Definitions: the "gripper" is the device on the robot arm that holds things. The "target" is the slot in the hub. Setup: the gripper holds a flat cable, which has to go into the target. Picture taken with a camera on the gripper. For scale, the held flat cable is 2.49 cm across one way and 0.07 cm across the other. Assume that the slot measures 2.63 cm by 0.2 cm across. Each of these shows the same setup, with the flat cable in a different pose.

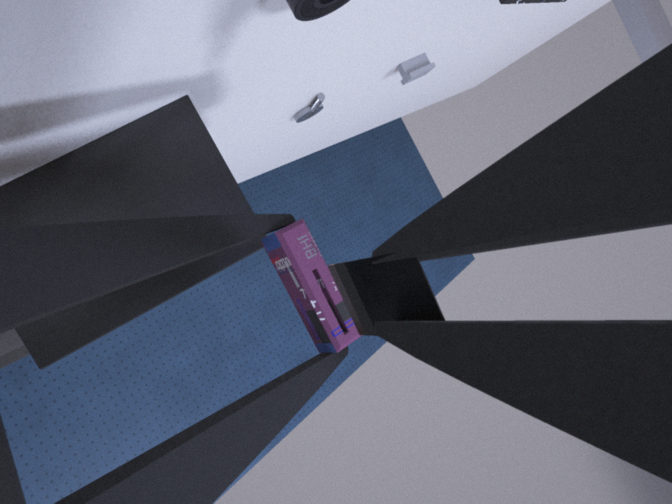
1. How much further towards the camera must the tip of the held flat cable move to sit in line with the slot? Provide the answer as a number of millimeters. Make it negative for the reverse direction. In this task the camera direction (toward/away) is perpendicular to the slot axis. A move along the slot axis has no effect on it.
-7.0

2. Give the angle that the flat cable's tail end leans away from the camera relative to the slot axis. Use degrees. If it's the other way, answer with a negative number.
1

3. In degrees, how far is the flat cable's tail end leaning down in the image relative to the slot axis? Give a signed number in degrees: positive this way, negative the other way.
3

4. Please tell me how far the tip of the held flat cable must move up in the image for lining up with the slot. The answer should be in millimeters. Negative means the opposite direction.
0.4

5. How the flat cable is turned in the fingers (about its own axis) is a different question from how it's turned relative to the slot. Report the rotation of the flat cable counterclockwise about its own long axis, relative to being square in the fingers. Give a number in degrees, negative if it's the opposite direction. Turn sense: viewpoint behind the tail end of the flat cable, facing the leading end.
27
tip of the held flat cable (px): [344, 300]
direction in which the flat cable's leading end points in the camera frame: [-0.50, 0.11, 0.86]

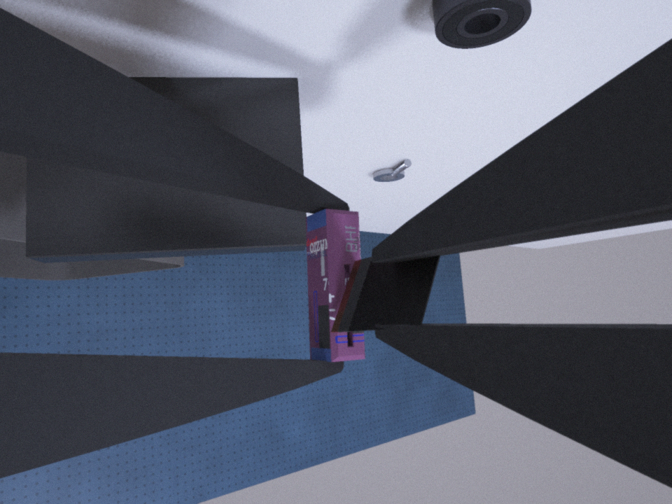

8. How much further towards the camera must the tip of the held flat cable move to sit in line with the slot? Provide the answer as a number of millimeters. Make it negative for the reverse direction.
-2.1

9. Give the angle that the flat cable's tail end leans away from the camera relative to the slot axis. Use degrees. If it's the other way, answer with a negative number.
0

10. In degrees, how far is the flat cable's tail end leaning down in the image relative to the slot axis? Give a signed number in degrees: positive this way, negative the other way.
-2

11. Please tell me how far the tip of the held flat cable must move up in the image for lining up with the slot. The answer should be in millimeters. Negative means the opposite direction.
-3.1

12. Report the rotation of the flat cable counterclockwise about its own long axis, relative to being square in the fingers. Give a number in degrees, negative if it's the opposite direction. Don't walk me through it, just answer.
-25
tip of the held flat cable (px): [343, 296]
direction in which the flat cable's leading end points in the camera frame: [-0.51, 0.15, 0.85]

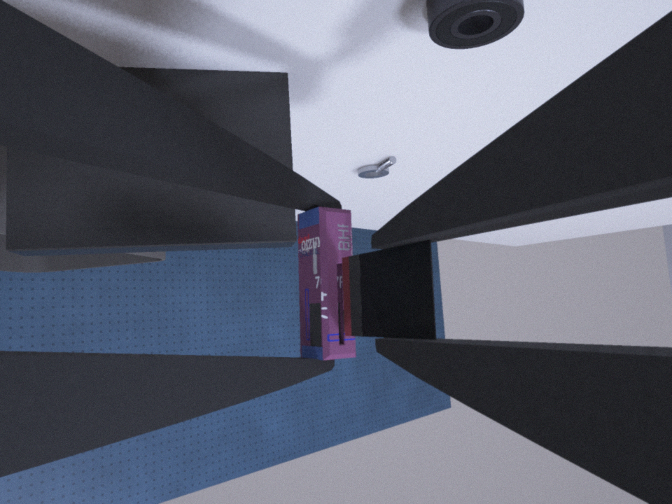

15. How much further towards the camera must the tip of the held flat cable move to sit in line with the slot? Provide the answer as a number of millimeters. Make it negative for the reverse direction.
0.1

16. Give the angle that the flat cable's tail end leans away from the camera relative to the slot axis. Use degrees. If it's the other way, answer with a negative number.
-3

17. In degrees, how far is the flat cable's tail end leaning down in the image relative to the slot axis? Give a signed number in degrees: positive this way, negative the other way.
-1

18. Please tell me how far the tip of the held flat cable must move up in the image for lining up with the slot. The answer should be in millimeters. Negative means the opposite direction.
-2.2

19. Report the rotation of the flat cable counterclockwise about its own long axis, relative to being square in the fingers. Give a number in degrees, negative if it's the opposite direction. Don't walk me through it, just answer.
0
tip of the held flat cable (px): [344, 296]
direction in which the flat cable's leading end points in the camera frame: [-0.50, 0.11, 0.86]

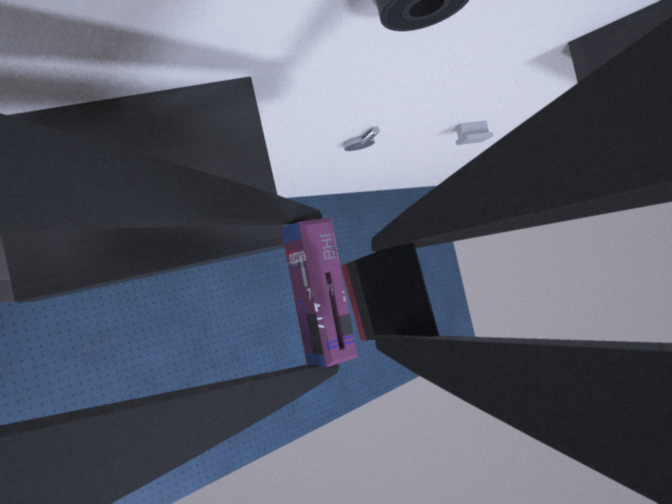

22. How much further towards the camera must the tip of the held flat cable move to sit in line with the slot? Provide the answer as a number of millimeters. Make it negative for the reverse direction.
0.9

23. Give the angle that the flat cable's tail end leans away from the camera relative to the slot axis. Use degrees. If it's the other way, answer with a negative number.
-7

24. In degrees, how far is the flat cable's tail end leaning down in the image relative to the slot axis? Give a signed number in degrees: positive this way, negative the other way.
-4

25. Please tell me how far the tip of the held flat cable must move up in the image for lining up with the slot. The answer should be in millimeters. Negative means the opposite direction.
-2.3

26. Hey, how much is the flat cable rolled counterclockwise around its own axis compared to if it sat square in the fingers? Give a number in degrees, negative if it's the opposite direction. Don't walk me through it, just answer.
12
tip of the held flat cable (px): [351, 302]
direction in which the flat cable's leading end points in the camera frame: [-0.40, 0.18, 0.90]

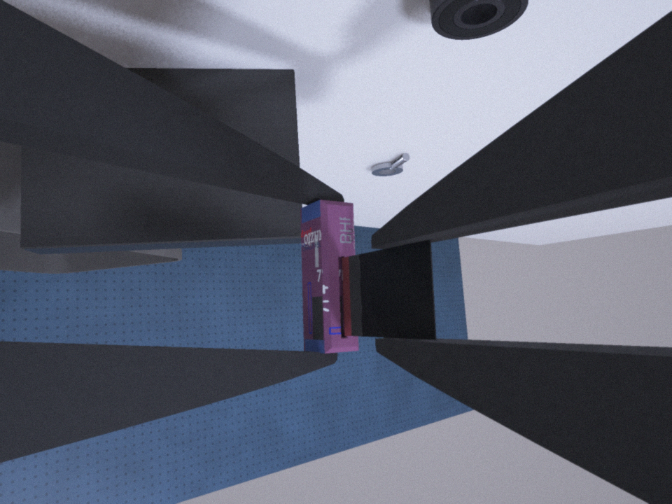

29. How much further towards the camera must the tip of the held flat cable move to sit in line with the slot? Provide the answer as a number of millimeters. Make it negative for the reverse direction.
0.0

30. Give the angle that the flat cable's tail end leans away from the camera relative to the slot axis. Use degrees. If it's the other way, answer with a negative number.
0

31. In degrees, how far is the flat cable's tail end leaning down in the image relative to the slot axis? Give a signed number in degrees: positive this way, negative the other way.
0

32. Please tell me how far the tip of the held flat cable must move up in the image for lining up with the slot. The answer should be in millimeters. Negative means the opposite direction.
0.0

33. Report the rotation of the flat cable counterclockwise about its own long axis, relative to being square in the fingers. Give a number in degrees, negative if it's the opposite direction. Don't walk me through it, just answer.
0
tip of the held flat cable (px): [344, 296]
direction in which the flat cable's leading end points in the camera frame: [-0.50, 0.11, 0.86]

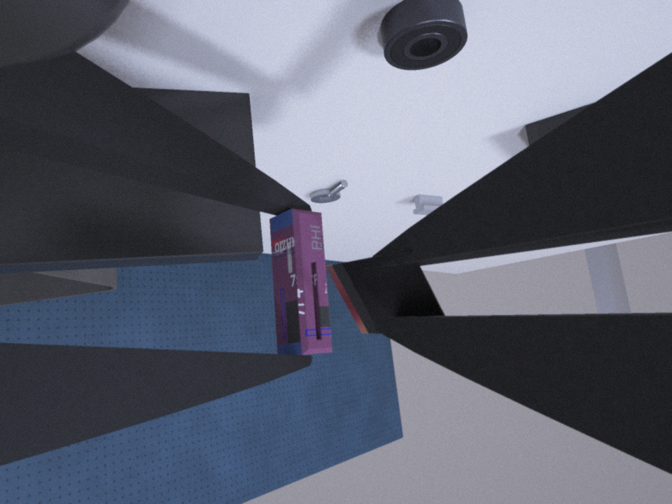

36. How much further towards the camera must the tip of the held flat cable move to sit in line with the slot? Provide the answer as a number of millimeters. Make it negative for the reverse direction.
1.7

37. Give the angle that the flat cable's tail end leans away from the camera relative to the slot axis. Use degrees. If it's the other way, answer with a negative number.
-10

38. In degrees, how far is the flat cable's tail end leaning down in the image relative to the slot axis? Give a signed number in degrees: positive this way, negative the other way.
3

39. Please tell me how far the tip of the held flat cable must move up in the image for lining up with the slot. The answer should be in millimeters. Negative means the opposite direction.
1.7

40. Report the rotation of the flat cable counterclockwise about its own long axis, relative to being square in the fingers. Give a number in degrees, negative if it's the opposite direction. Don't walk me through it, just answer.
31
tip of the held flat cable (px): [344, 299]
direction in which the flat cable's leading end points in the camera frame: [-0.50, 0.11, 0.86]

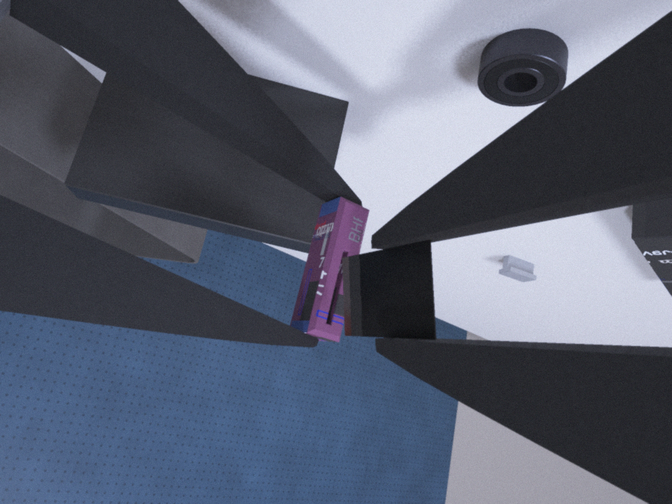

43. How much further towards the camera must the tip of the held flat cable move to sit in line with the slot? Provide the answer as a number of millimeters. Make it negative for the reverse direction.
-3.7

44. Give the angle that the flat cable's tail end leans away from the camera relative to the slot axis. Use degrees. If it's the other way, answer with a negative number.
0

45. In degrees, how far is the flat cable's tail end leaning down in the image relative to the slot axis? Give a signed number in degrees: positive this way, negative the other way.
0

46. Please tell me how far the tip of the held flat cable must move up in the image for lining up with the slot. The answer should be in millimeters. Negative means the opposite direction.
3.4

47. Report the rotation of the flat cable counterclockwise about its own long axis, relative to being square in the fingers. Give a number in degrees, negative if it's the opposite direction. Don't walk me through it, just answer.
0
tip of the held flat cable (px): [344, 296]
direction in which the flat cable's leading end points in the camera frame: [-0.50, 0.11, 0.86]

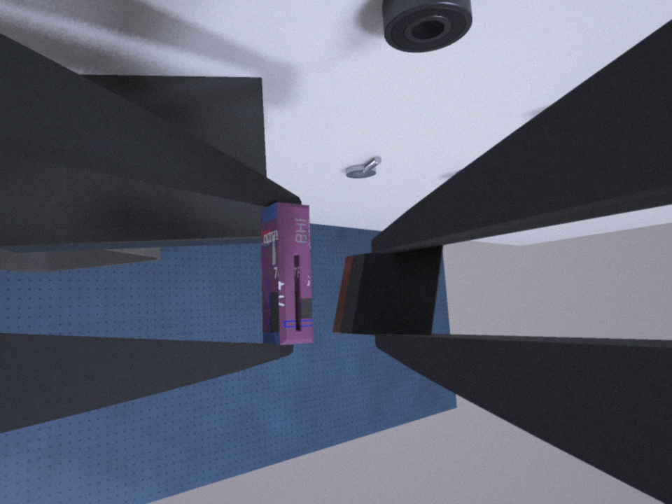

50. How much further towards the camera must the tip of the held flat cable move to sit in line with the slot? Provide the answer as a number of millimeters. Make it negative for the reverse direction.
5.2

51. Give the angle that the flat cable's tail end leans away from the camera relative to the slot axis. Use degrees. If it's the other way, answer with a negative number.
3

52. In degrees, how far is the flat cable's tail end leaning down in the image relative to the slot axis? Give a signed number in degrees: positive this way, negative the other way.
1

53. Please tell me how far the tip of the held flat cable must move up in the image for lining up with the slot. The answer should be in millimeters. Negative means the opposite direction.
2.0

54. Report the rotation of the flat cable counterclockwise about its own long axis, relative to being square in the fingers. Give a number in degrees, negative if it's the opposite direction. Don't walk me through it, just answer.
-14
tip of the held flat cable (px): [340, 294]
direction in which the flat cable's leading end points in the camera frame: [-0.56, 0.09, 0.82]
